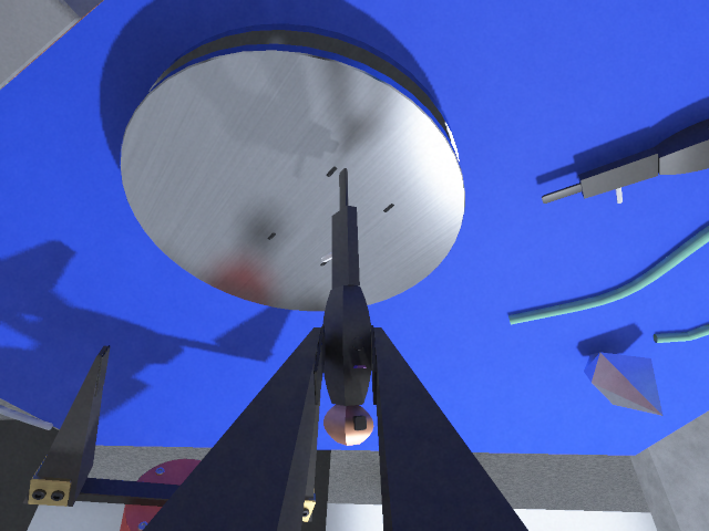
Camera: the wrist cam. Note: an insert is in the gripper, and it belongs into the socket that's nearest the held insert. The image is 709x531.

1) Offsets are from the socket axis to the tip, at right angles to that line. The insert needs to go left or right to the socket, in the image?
Left

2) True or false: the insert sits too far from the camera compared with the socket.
False

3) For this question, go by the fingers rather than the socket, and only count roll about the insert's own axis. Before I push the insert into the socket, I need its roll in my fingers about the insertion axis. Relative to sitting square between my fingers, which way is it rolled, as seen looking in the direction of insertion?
Clockwise

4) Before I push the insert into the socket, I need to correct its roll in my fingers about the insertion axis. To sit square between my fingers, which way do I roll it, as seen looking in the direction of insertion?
Counterclockwise

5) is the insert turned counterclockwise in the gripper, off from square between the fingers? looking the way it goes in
no

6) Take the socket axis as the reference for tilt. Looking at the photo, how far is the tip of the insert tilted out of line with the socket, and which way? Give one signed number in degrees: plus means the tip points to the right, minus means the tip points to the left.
-6°

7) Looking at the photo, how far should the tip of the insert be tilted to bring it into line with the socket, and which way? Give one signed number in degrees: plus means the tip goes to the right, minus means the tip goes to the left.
6°

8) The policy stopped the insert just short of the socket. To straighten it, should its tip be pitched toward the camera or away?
Its tip should be pitched away from the camera.

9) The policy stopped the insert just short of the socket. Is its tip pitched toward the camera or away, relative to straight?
Its tip is pitched toward the camera.

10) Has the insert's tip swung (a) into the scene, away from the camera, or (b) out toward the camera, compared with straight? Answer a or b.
b
